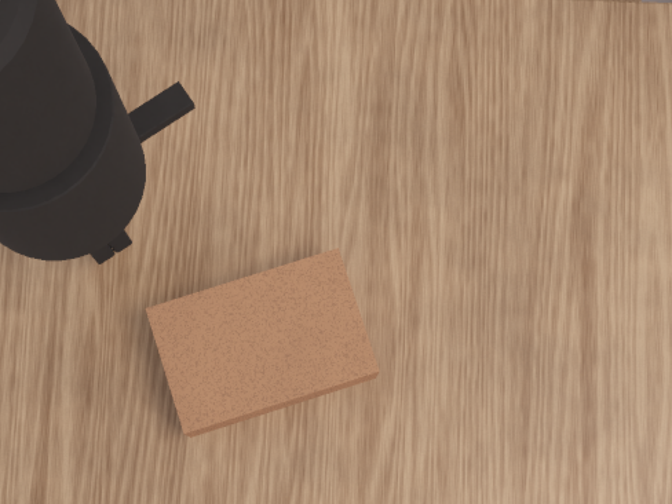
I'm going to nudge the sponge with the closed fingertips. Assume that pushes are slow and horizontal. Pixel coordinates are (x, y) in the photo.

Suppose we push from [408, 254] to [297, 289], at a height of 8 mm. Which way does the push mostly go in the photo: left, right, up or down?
left

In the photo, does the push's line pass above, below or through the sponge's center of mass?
Above it

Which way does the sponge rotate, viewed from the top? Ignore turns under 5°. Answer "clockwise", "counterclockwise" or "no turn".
counterclockwise
